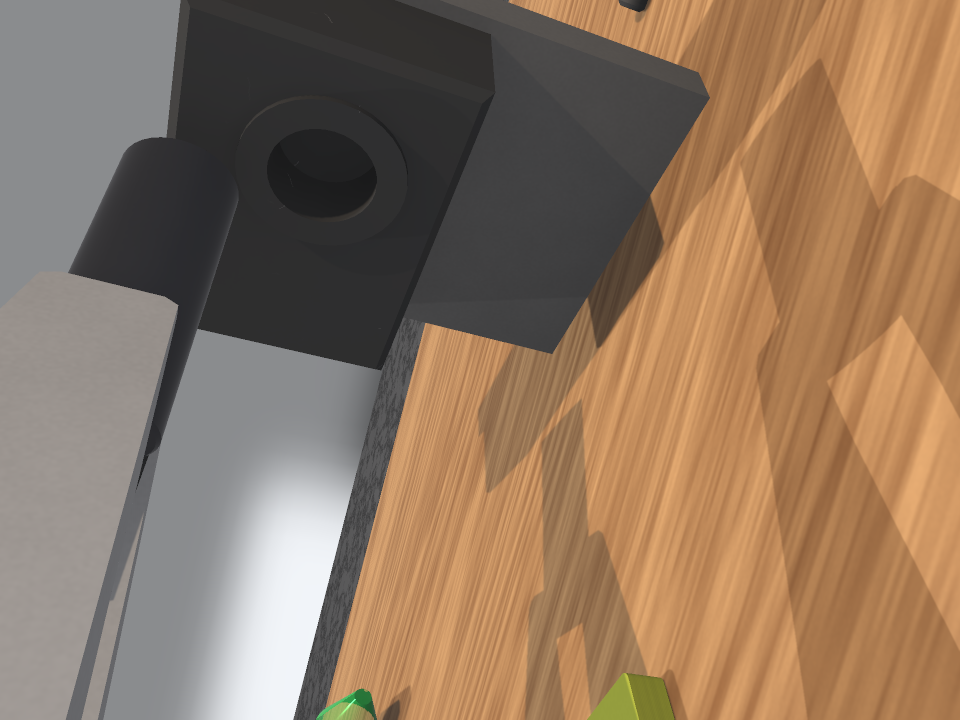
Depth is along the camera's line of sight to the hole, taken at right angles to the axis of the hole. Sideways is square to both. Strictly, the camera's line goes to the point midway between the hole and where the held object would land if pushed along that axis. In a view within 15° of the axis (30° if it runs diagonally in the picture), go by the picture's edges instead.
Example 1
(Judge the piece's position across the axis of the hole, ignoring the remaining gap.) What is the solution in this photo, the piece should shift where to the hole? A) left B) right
B
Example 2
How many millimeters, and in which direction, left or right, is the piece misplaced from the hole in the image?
22.1 mm, left
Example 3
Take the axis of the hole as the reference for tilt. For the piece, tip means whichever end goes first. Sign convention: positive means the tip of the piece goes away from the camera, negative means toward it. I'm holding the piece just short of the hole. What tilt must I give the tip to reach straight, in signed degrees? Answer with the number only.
9
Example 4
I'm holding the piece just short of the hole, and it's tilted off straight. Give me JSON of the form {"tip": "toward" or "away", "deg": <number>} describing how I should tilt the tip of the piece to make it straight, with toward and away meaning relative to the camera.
{"tip": "away", "deg": 9}
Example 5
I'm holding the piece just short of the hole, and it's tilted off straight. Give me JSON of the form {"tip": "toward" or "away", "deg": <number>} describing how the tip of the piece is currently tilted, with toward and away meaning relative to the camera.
{"tip": "toward", "deg": 9}
